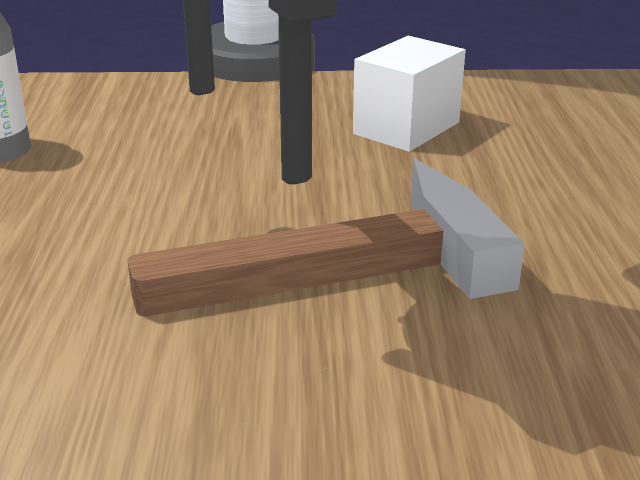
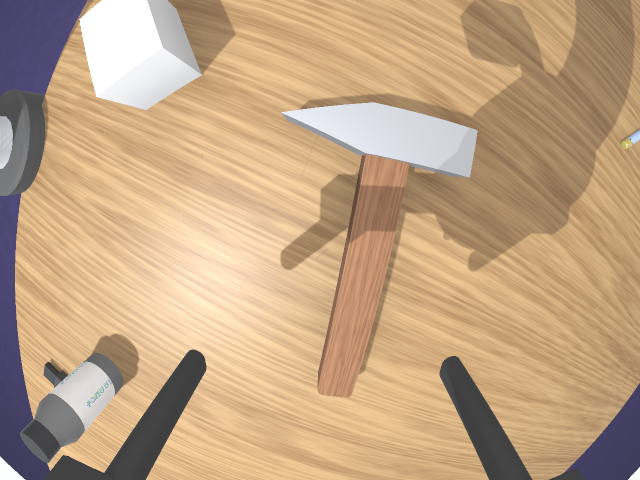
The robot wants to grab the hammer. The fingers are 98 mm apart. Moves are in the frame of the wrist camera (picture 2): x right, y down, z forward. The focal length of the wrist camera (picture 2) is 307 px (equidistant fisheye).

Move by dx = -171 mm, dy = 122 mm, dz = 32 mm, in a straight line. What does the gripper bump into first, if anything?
The bottle

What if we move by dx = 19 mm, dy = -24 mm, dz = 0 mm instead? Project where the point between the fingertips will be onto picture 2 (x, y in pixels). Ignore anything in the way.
[371, 312]

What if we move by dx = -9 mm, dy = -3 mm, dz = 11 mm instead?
[301, 353]

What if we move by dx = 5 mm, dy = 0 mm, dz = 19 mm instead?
[334, 353]

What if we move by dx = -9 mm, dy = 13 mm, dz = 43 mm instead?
[306, 359]

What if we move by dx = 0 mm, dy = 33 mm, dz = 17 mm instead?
[322, 415]

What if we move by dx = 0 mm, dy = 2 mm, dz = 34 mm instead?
[322, 346]

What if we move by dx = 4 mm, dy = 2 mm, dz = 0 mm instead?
[332, 374]
